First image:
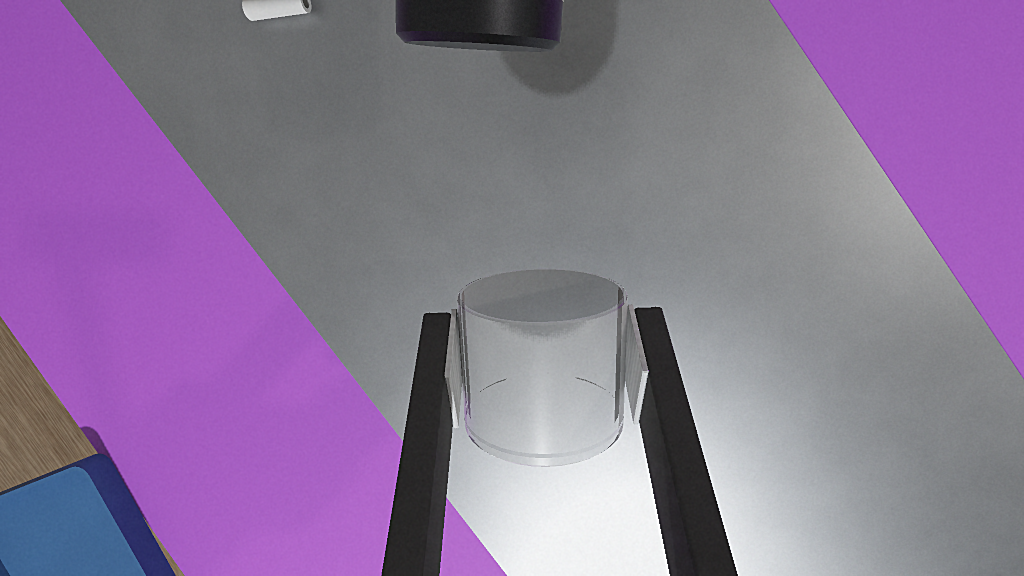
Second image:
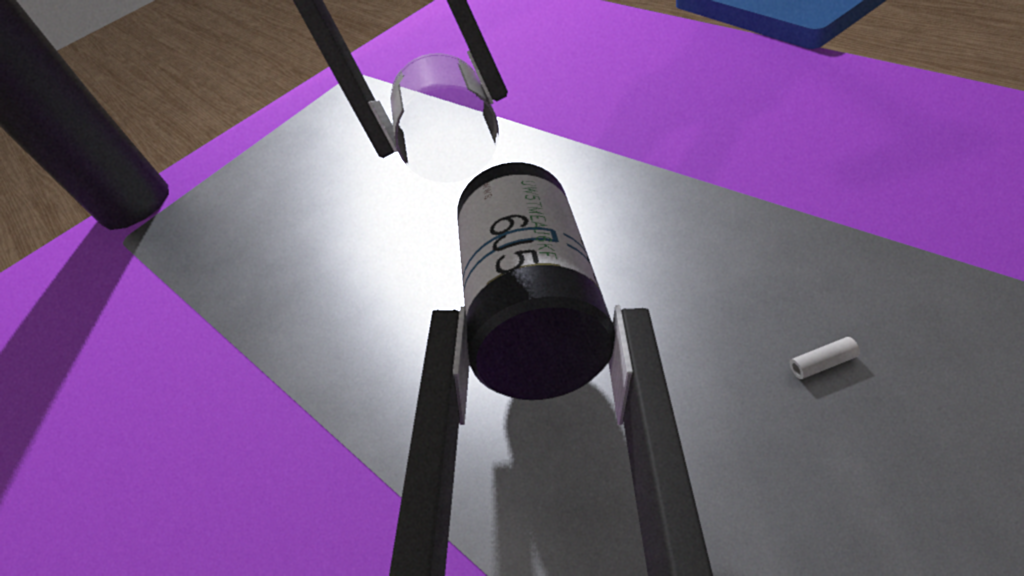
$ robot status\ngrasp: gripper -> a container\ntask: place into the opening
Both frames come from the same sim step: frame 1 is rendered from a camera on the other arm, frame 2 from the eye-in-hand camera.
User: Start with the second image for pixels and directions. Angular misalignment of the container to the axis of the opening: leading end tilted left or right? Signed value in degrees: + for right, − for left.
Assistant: 5
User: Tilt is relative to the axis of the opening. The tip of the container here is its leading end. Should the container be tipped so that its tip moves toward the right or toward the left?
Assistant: Its tip should move toward the left.
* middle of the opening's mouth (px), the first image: (541, 292)
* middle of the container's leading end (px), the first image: (478, 46)
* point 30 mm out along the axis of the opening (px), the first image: (539, 187)
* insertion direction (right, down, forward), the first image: [0.03, 0.95, 0.31]
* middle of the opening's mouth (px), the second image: (448, 137)
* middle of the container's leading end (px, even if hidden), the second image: (511, 208)
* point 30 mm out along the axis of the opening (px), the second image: (456, 168)
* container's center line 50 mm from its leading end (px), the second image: (530, 295)
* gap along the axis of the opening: 6.6 cm
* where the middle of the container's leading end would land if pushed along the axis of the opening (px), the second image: (482, 132)
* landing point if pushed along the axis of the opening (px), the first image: (489, 287)
